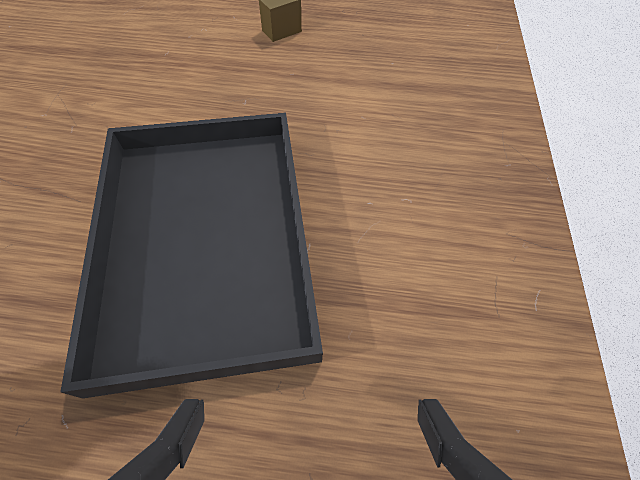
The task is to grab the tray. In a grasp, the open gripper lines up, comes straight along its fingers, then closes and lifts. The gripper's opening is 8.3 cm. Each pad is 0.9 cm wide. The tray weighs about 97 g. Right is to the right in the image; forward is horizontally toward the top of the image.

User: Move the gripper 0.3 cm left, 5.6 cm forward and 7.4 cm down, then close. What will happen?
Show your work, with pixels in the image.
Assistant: Open fingertips: (241, 327) and (372, 327)
Their height above the table: -2.0 cm
Way in: a finger hits the tray at (204, 370).
Answer: A finger hits the tray on the way in.

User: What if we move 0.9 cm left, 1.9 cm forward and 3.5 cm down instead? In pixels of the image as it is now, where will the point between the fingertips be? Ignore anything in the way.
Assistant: (293, 375)

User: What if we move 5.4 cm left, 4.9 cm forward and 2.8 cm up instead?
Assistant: (172, 262)

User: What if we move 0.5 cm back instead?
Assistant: (311, 424)

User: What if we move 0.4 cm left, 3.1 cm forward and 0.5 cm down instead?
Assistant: (303, 335)

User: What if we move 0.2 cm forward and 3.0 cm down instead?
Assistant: (311, 412)
